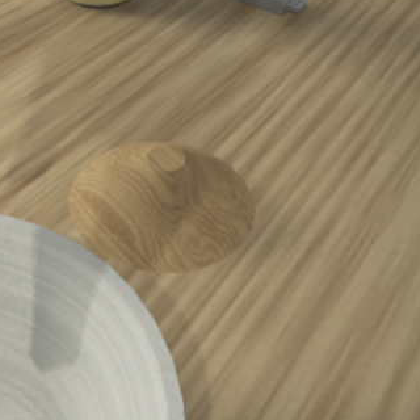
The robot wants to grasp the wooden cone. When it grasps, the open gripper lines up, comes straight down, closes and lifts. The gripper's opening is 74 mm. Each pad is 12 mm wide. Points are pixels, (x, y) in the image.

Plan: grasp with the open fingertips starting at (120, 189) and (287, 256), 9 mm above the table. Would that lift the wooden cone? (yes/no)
no
